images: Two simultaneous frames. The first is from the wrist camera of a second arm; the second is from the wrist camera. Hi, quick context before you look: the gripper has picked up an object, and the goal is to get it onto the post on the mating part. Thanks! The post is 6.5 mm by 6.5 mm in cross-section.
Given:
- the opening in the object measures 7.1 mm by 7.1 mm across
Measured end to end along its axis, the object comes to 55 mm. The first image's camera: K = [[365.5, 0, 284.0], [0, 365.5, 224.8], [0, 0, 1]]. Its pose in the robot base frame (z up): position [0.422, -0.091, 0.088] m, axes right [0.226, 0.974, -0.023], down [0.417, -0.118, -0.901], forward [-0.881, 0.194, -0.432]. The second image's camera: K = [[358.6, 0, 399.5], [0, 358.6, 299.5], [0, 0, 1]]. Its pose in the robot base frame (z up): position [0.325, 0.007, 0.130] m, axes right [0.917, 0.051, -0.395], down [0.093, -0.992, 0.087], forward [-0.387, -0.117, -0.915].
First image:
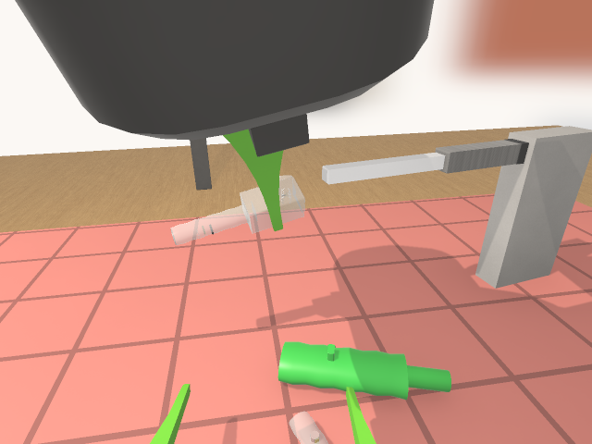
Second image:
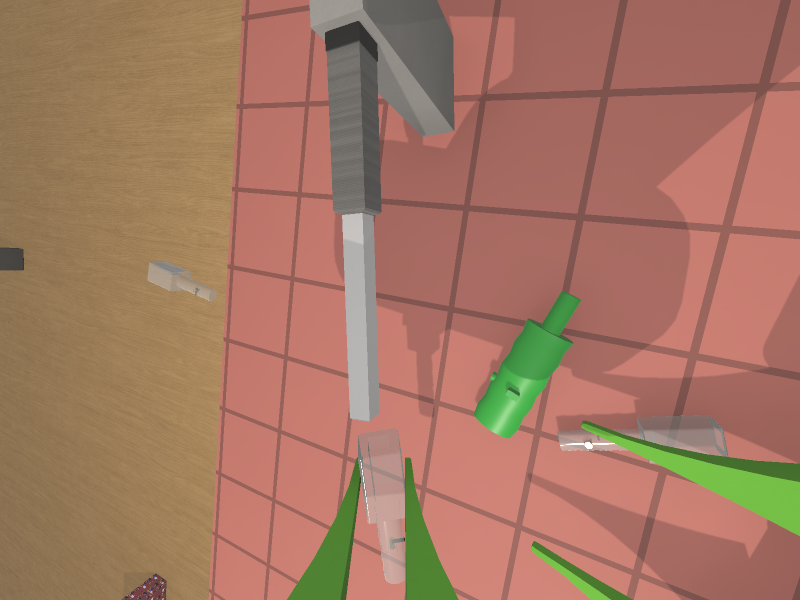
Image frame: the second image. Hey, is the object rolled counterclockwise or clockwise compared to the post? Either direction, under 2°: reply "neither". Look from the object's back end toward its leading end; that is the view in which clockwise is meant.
clockwise

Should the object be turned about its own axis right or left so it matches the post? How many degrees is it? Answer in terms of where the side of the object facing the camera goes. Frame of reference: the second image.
29° left

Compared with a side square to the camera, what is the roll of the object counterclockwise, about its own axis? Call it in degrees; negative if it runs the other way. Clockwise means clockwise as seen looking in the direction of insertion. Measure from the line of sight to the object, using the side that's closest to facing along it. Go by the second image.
2

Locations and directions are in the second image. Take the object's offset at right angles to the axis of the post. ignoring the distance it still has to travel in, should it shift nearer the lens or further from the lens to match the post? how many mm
nearer the lens, 7.3 mm

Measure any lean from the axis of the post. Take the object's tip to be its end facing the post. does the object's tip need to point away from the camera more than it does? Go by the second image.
yes

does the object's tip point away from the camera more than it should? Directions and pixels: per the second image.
no

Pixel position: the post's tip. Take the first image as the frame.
[324, 175]

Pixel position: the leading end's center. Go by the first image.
[298, 196]

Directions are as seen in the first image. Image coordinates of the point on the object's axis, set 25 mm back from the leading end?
[244, 214]

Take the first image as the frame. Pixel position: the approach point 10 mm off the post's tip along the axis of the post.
[302, 177]

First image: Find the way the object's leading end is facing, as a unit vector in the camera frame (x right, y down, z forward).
[0.93, -0.31, 0.19]

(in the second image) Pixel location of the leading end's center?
[378, 442]

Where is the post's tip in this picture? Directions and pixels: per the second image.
[365, 416]

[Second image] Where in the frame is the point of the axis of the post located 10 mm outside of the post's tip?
[366, 449]

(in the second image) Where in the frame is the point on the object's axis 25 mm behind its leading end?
[387, 506]

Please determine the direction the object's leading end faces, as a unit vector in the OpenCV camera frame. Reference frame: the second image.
[-0.10, -0.97, -0.24]

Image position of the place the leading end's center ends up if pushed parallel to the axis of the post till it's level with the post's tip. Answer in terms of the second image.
[377, 406]

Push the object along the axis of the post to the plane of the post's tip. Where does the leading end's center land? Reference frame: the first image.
[324, 193]

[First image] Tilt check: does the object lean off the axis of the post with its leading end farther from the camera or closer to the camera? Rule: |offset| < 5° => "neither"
neither

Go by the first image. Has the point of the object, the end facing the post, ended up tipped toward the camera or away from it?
Toward the camera
